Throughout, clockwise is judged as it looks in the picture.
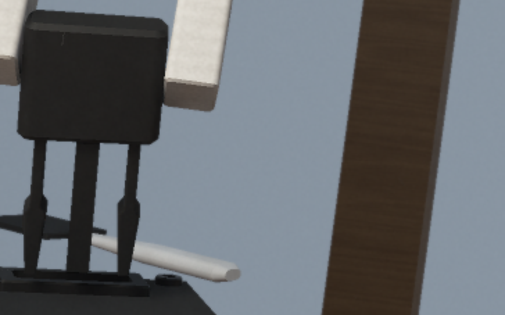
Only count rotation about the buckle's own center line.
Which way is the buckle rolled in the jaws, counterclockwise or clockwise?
counterclockwise
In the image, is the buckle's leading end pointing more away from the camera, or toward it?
away
